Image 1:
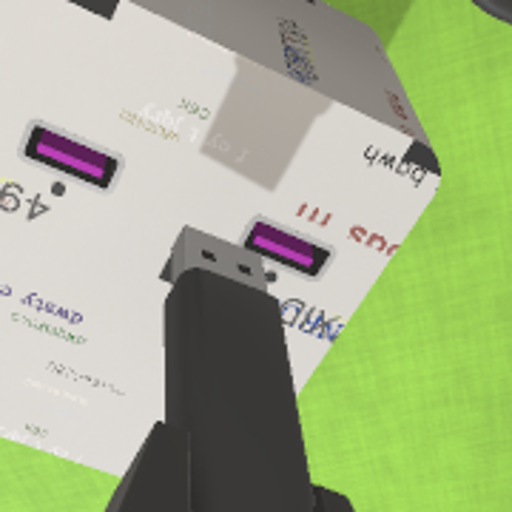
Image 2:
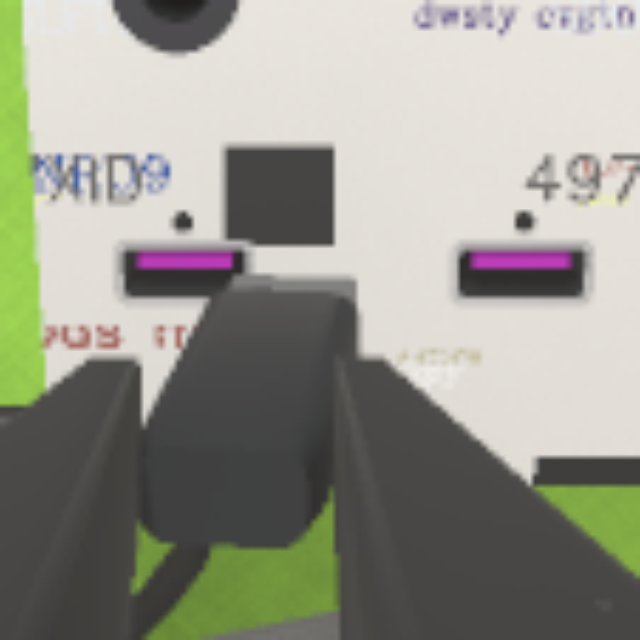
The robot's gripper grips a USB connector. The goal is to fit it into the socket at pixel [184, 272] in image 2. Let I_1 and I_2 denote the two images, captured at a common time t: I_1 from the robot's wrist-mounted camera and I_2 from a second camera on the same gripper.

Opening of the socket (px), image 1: (286, 249)
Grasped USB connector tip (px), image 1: (216, 251)
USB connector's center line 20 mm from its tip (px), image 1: (225, 344)
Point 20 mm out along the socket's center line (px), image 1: (297, 326)
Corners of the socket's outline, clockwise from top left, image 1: (257, 219), (331, 252), (315, 277), (241, 246)
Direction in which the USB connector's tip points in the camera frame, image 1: [-0.06, -0.61, 0.79]
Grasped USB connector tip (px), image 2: (295, 298)
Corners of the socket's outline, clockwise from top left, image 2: (122, 248), (245, 248), (246, 296), (124, 296)
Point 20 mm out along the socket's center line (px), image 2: (165, 339)
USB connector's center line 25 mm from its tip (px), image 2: (264, 382)
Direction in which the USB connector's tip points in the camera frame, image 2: [0.12, -0.36, 0.93]
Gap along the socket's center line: 8.8 mm
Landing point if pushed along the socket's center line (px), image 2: (297, 271)
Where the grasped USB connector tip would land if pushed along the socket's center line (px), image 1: (216, 220)
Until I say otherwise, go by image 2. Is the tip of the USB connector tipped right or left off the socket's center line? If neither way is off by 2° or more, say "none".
Right
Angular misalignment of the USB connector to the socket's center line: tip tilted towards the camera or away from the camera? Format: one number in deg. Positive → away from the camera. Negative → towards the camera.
1
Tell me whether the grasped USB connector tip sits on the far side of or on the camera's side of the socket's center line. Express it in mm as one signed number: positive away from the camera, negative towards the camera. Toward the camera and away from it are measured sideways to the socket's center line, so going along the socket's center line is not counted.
-2.5
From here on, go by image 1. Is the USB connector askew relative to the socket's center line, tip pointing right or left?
Left
